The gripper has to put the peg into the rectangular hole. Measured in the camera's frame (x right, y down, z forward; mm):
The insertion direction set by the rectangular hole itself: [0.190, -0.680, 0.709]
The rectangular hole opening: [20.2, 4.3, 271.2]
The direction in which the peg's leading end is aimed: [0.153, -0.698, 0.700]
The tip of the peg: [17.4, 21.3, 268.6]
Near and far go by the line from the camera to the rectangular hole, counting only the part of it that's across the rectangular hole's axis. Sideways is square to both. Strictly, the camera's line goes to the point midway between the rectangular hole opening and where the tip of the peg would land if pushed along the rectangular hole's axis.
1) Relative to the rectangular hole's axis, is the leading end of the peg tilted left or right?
left
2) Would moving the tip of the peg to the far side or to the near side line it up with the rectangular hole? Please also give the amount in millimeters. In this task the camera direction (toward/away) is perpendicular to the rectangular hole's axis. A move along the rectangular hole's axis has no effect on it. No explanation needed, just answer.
near side, 10.5 mm
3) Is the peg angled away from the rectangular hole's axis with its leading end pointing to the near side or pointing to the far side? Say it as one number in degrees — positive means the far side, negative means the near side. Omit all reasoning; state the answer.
-1
